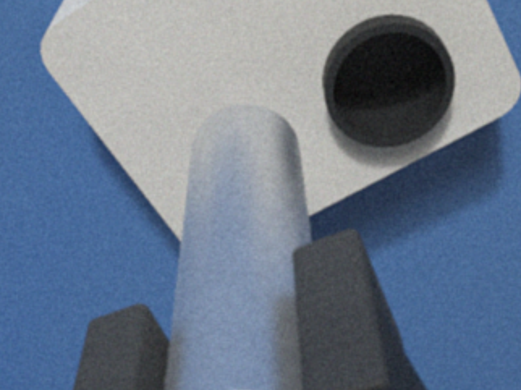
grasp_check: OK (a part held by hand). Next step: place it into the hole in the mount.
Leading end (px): (245, 155)
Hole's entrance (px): (389, 88)
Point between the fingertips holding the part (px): (245, 330)
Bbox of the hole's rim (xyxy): [333, 32, 446, 139]
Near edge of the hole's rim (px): (382, 33)
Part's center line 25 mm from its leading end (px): (246, 213)
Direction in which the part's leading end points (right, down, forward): [0.00, -0.58, 0.81]
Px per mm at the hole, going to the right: 4.2
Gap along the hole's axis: 27.2 mm
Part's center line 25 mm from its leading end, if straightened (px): (246, 213)
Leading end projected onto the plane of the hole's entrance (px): (245, 104)
